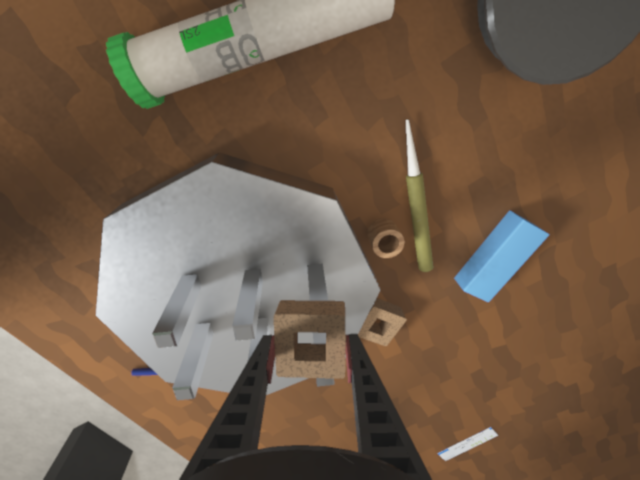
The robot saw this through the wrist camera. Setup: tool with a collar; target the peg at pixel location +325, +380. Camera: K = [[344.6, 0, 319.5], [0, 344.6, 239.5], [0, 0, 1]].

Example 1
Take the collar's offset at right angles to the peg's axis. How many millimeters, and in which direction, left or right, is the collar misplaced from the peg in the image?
4.4 mm, left

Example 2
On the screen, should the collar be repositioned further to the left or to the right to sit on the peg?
It should be repositioned further to the right.

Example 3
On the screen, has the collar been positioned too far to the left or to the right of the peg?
It has been positioned too far to the left.

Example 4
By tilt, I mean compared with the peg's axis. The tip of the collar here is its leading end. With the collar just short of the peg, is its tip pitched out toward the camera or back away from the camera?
Back away from the camera

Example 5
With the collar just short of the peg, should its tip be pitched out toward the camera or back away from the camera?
Out toward the camera

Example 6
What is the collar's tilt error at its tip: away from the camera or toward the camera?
The tip is off by 13° away from the camera.

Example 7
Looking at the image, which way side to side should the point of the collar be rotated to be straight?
Left

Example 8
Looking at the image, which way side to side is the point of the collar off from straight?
Right

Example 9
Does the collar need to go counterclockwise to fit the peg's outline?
Yes

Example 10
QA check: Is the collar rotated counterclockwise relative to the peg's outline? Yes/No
No

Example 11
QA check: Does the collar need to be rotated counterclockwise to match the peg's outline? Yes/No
Yes

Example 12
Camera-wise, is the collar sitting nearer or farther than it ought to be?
nearer

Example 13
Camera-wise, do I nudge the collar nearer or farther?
farther
